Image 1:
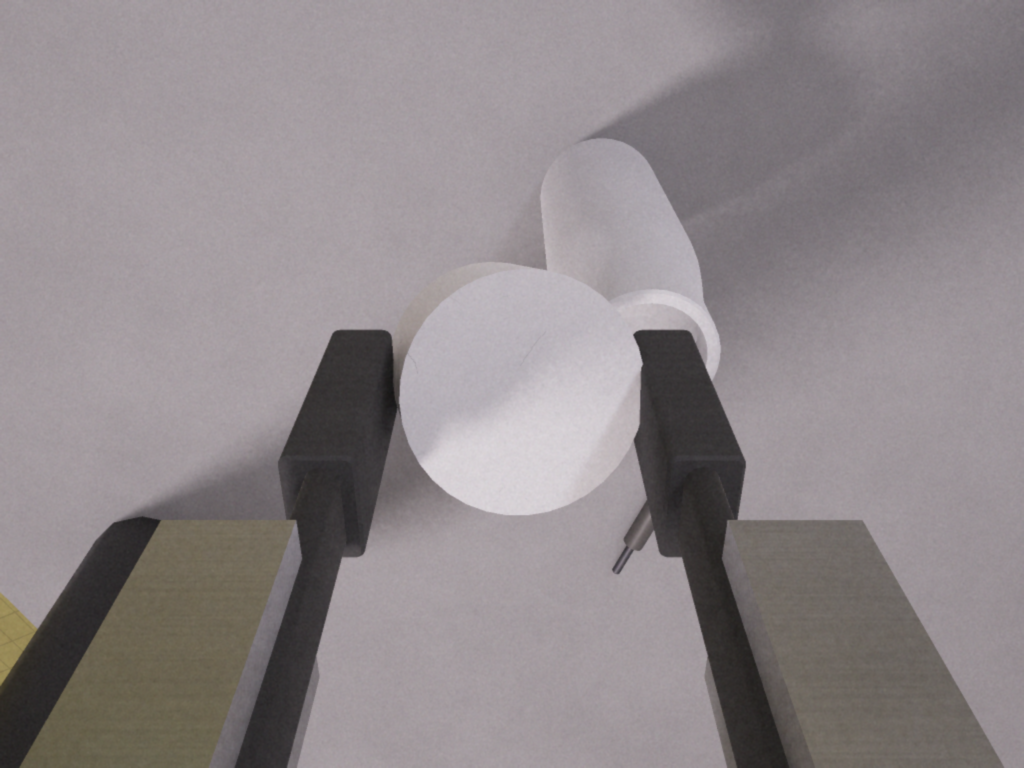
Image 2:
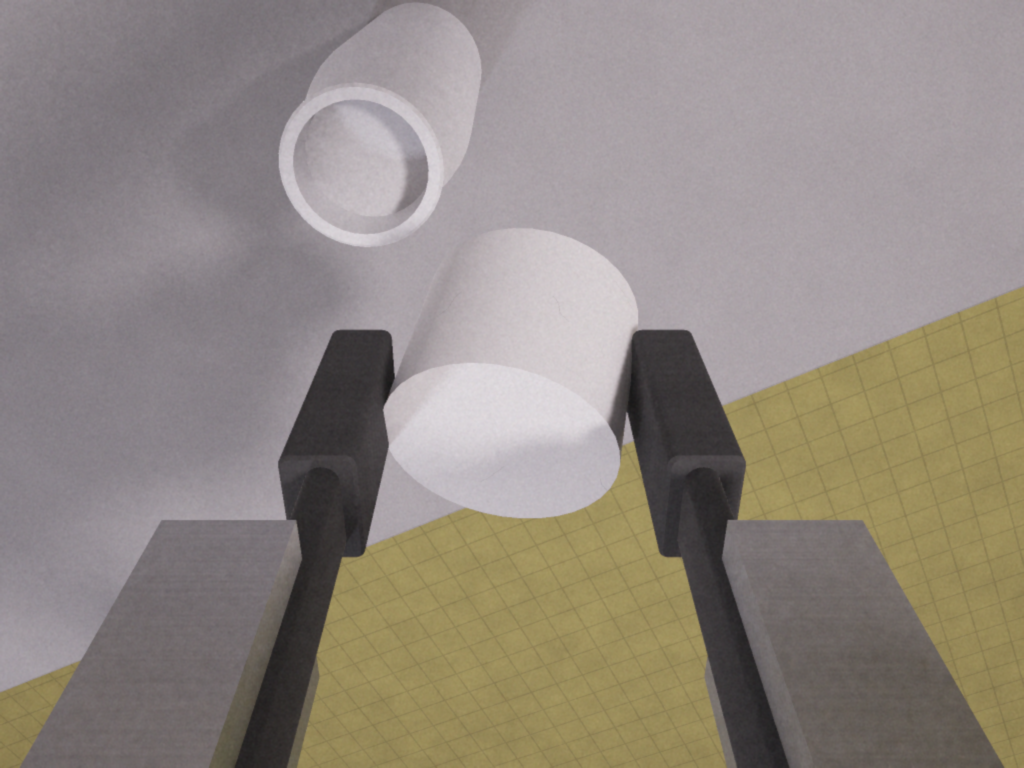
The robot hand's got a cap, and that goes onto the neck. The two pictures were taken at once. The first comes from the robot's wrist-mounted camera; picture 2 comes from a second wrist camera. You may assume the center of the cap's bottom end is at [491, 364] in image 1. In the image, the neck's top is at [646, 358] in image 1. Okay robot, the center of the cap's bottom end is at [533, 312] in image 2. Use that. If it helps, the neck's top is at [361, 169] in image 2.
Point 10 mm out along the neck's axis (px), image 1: [653, 379]
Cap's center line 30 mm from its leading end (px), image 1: [522, 392]
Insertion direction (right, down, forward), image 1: [0.00, -0.48, 0.88]
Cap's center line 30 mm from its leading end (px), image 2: [501, 438]
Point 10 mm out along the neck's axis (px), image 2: [353, 182]
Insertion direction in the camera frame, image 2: [0.00, -0.48, 0.88]
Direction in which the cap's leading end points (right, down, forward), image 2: [0.19, -0.73, 0.66]
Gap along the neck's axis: 35 mm
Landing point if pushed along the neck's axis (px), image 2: [529, 246]
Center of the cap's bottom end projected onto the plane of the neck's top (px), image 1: [494, 291]
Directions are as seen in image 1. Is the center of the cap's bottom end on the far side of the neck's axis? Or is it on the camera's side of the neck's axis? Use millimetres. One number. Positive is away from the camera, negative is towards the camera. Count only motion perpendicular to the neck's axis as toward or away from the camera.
-23
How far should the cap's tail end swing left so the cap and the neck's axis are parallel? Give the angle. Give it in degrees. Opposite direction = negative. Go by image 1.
14
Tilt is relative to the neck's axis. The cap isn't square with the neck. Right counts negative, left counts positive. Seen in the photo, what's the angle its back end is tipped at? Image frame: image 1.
-14°
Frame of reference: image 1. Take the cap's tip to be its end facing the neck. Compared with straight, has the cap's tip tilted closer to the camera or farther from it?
Farther from the camera.
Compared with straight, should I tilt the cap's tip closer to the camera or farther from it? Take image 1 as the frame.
Closer to the camera.
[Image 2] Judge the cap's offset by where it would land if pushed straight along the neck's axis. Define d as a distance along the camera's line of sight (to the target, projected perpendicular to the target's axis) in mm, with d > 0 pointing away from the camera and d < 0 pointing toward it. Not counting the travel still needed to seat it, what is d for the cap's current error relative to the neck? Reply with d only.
8
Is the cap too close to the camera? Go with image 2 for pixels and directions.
No.
